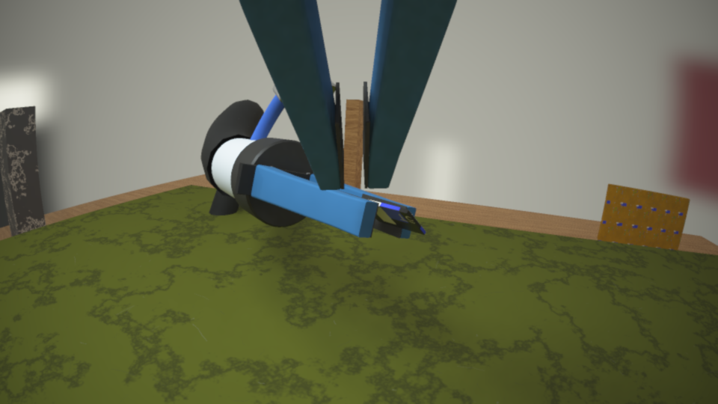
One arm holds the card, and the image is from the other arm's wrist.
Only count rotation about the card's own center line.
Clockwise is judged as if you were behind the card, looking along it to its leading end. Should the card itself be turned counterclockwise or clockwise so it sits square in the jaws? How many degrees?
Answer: Clockwise, 26.6°

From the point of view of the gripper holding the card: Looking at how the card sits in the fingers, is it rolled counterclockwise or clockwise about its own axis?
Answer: Counterclockwise

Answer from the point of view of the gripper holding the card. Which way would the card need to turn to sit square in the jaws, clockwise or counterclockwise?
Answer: Clockwise
